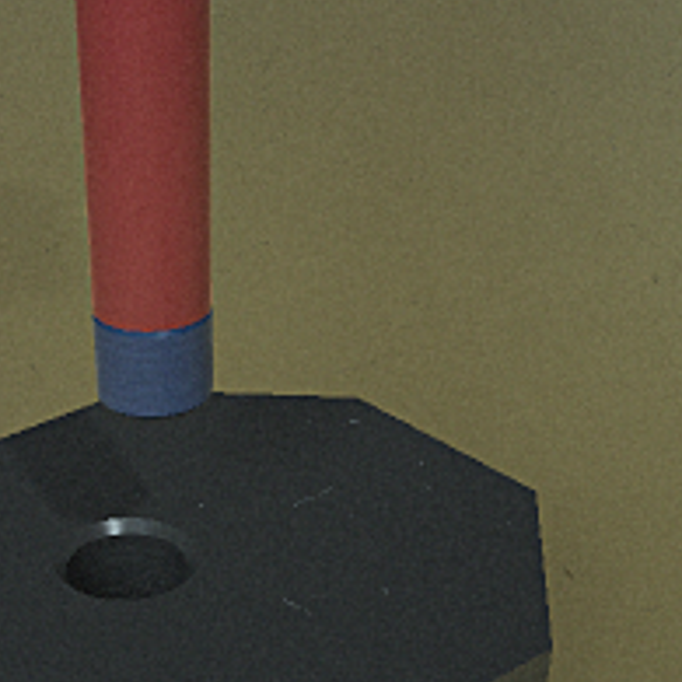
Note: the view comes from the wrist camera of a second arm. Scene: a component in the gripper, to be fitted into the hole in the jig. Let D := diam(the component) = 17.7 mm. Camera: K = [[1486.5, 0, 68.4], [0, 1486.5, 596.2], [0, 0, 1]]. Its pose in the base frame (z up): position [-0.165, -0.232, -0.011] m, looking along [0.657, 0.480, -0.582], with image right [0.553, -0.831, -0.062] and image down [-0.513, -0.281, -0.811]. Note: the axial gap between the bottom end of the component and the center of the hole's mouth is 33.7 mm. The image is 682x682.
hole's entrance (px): [126, 557]
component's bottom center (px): [154, 394]
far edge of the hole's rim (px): [125, 524]
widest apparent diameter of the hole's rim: 122 px
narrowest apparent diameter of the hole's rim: 68 px
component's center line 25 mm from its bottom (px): [149, 238]
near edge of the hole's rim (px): [127, 593]
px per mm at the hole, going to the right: 5.9
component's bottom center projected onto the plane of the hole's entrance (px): [160, 574]

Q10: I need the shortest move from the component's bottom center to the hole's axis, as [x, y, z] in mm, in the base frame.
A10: [1.6, 7.6, 0.0]

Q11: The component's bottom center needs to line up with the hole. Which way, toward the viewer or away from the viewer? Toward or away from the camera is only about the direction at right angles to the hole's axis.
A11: away

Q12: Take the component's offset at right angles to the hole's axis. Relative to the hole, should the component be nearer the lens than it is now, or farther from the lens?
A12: Farther

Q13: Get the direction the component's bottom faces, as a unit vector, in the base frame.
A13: [0.00, 0.00, -1.00]

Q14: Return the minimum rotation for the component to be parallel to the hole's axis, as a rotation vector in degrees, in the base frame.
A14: [0, 0, 0]

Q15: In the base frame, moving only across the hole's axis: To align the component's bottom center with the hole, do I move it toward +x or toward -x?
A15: +x

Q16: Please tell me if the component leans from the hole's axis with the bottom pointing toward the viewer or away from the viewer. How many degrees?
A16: 0 degrees
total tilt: 0 degrees
